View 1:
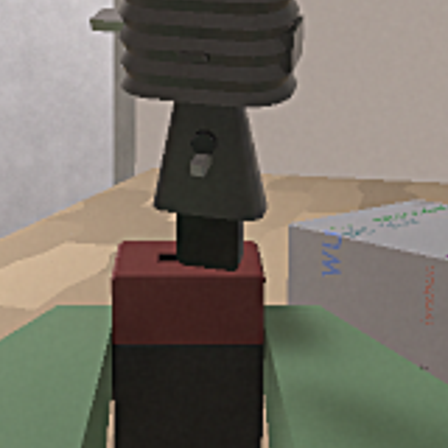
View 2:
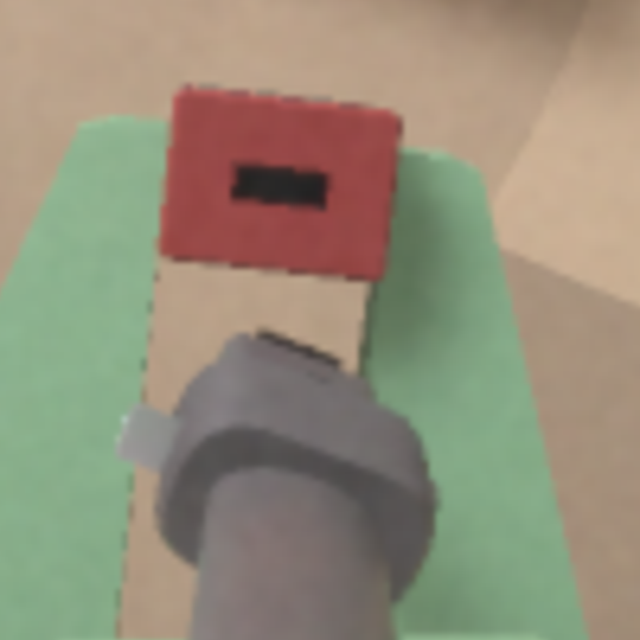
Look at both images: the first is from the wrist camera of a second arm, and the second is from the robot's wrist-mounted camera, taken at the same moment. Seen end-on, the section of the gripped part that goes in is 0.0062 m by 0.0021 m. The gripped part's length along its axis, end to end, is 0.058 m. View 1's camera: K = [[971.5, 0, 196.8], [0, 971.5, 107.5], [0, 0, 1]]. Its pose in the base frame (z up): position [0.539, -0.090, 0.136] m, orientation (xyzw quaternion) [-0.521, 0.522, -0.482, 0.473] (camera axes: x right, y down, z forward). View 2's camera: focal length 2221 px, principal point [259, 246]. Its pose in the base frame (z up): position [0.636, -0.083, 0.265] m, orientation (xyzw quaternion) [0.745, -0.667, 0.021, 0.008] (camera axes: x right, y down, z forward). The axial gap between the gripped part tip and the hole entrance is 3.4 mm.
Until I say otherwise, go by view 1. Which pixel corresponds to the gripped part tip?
[210, 263]
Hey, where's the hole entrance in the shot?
[188, 257]
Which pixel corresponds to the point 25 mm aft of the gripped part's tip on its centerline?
[208, 19]
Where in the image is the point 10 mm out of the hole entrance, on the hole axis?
[188, 169]
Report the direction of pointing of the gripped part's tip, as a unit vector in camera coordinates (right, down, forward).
[0.01, 0.92, 0.38]
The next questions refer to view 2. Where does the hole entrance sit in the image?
[280, 186]
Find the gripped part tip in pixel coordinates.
[294, 354]
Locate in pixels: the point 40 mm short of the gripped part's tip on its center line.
[295, 608]
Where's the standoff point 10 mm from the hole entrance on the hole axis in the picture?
[285, 194]
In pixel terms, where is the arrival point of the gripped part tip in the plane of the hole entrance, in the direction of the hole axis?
[292, 348]
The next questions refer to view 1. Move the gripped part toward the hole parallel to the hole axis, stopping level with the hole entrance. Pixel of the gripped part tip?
[210, 296]
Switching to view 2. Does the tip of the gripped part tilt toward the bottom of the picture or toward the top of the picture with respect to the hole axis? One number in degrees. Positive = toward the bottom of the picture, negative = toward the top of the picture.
-12
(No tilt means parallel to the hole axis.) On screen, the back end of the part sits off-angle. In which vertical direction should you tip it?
Up
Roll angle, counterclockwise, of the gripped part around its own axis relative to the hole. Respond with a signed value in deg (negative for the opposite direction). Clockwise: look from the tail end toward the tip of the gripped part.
-15
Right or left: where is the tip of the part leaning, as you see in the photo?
right
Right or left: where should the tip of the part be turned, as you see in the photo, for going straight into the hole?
left
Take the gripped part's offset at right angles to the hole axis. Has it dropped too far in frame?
Yes
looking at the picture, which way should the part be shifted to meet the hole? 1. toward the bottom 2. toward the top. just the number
2
